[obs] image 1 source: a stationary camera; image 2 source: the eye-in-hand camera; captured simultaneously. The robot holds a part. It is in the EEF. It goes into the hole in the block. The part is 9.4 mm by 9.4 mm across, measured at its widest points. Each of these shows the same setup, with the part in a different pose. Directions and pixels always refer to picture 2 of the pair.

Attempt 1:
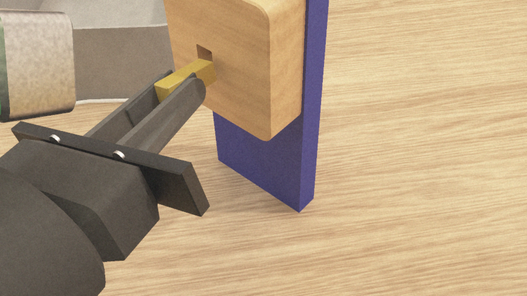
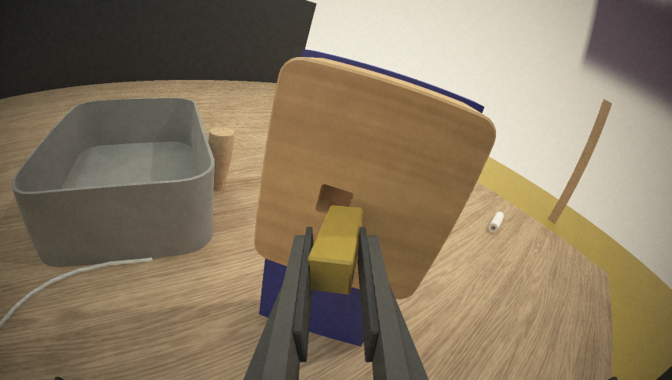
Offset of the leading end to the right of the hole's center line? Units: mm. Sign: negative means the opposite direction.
5
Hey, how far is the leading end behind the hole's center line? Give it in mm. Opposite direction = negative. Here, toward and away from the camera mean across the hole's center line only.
3
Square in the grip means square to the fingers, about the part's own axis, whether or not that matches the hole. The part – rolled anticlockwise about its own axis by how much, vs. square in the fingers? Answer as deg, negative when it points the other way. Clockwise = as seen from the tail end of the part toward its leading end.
-1
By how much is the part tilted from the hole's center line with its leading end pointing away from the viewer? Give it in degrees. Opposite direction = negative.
4
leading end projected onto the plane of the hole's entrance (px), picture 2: (347, 214)
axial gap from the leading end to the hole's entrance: 3 mm

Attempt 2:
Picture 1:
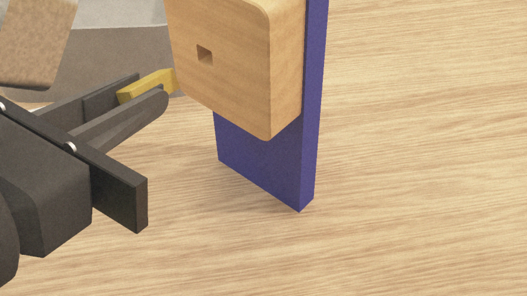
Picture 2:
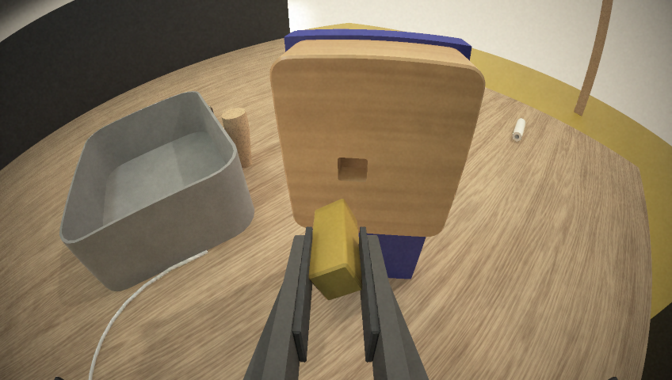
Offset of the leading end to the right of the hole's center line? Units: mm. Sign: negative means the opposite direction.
-3
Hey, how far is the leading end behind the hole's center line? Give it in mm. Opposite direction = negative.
3
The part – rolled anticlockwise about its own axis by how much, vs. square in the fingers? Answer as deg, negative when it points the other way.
27
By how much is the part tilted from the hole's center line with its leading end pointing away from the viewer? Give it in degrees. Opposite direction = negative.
13
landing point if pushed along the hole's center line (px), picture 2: (343, 175)
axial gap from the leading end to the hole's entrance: 18 mm

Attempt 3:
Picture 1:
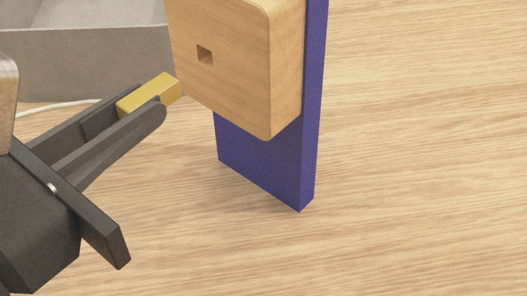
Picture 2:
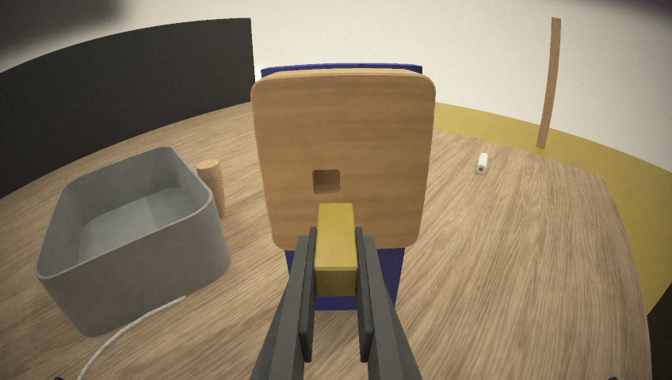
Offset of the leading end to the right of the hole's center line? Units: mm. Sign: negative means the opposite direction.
3
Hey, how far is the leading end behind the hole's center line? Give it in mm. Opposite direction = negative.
0
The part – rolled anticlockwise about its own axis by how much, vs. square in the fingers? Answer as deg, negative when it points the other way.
1
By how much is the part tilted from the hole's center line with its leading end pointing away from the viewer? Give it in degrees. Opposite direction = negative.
0
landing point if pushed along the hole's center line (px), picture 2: (336, 181)
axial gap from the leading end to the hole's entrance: 22 mm
